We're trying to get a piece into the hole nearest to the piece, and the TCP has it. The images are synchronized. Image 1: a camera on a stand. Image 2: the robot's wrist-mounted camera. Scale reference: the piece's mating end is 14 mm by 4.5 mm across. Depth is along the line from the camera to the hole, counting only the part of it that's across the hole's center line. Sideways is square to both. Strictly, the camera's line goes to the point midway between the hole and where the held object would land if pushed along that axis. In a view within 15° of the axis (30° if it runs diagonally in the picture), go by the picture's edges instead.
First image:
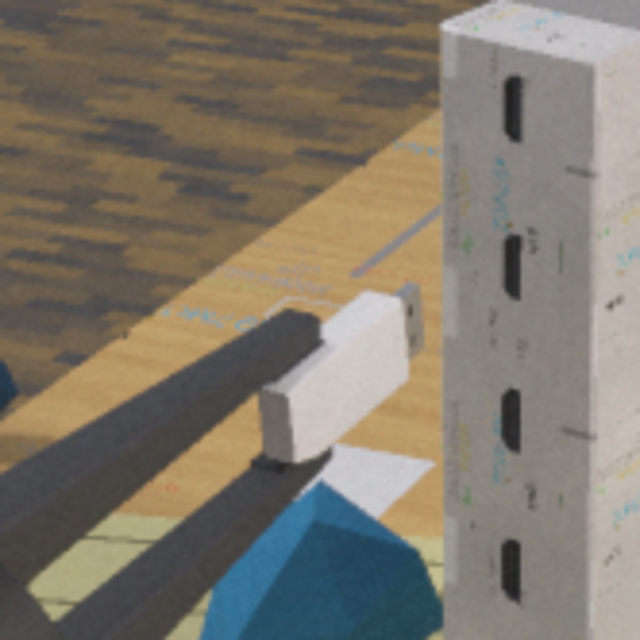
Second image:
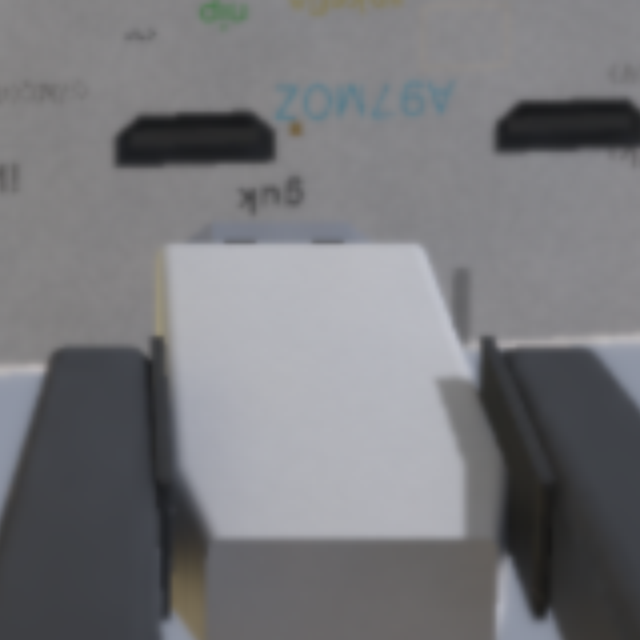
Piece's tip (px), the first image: (413, 313)
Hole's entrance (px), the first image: (511, 266)
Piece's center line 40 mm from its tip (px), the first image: (294, 411)
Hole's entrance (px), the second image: (195, 139)
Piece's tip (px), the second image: (278, 250)
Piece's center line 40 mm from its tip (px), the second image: (339, 543)
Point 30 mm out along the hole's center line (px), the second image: (263, 246)
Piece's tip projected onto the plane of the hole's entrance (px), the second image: (204, 135)
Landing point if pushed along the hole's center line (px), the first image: (510, 262)
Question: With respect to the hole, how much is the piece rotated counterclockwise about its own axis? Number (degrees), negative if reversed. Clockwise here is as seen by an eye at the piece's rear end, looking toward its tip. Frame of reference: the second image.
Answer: 0
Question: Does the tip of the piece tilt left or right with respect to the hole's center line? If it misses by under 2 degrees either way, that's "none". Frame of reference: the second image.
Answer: Right
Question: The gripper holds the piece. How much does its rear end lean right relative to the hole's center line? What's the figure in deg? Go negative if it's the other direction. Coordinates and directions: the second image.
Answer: -7
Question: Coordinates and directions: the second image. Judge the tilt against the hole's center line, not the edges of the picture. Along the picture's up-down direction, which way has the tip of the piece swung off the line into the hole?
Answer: Upward
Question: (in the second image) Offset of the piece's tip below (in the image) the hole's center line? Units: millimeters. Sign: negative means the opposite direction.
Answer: 0
